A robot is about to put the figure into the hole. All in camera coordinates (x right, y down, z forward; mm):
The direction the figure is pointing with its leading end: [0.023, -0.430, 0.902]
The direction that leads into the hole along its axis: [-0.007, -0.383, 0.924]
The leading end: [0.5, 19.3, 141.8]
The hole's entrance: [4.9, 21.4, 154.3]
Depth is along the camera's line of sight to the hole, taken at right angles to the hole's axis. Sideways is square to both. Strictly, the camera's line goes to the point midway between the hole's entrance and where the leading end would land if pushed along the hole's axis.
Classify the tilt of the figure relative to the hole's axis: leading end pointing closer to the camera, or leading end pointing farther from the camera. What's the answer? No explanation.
closer
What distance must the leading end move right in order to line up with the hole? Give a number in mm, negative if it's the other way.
4.2
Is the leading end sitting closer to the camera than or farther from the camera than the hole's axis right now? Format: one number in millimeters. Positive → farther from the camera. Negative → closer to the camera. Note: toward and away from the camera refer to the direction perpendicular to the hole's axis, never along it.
-6.9
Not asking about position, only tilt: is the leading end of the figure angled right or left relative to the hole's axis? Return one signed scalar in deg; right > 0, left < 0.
2
